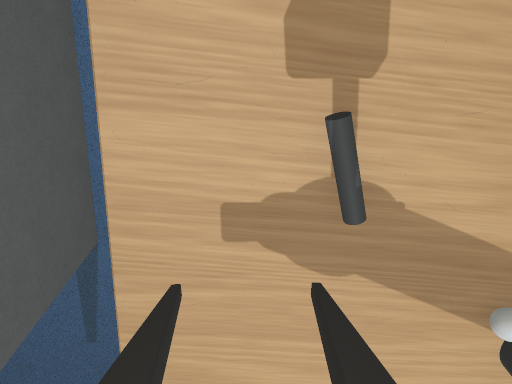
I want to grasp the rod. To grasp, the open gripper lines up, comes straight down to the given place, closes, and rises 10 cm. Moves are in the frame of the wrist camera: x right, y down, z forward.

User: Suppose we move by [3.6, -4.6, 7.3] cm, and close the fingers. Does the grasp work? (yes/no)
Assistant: no

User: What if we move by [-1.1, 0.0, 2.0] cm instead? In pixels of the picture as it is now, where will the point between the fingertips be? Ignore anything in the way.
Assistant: [228, 277]

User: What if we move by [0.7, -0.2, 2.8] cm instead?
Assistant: [261, 270]

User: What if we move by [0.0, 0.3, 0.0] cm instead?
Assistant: [246, 294]

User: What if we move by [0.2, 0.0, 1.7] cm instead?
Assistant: [251, 279]
